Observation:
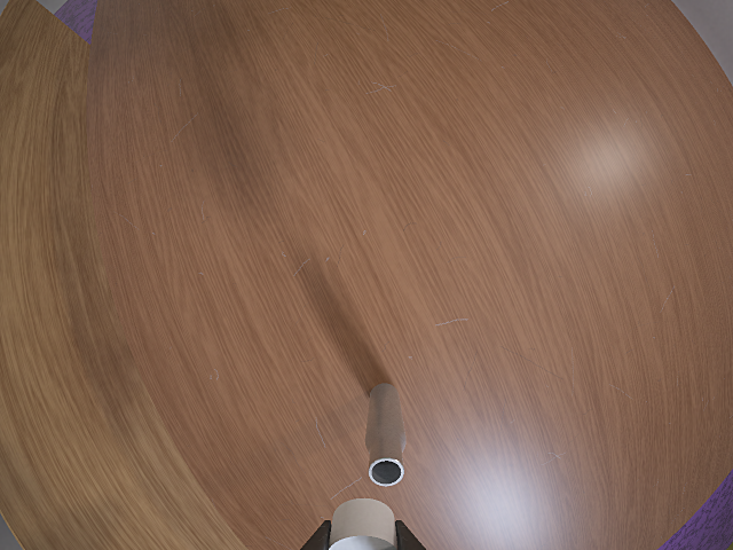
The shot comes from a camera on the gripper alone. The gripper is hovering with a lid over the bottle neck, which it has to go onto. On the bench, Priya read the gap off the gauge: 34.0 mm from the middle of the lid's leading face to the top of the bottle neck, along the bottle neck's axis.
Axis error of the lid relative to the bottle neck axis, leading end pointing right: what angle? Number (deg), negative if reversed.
-3
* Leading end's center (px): (363, 519)
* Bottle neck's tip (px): (386, 472)
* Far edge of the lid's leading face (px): (363, 539)
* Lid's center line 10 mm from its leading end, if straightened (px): (361, 538)
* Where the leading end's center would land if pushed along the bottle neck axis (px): (367, 471)
